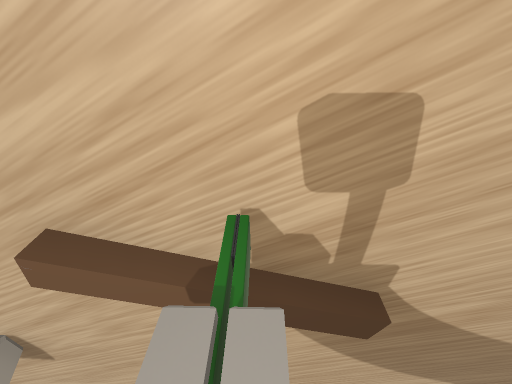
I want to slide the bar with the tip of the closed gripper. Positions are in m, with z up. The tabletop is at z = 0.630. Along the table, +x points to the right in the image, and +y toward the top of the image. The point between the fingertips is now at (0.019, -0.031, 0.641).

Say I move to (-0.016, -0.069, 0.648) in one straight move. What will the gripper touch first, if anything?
The bar

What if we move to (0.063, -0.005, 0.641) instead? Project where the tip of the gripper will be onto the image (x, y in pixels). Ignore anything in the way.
(351, 187)
